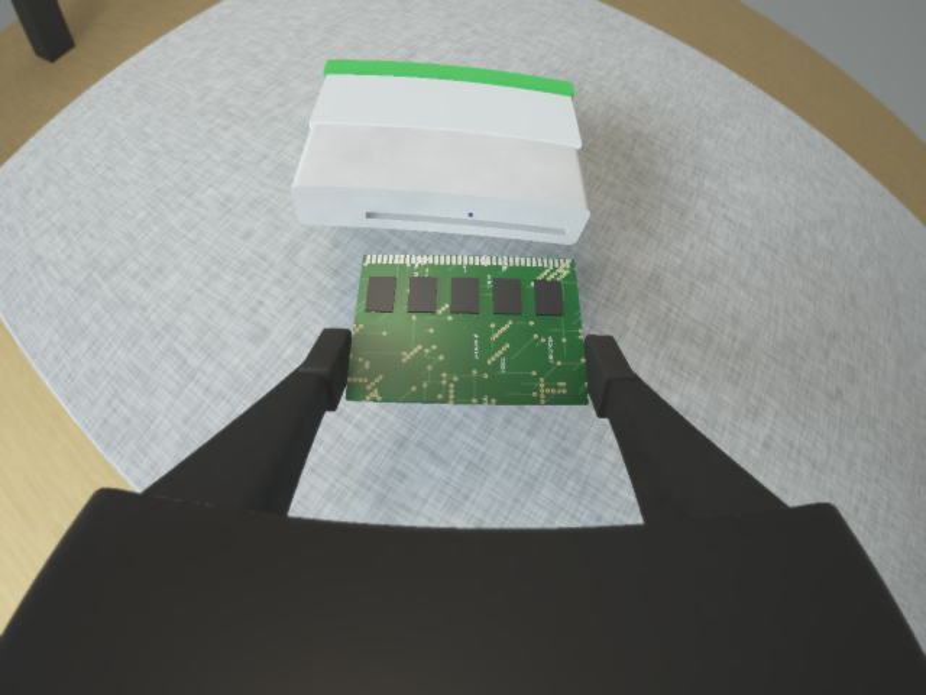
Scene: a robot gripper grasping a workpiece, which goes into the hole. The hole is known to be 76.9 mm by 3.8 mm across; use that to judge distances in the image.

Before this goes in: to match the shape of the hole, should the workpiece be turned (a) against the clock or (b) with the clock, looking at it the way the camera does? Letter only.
b

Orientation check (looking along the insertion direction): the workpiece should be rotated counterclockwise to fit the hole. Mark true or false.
False

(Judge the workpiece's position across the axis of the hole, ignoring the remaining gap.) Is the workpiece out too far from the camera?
No

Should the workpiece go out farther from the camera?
Yes
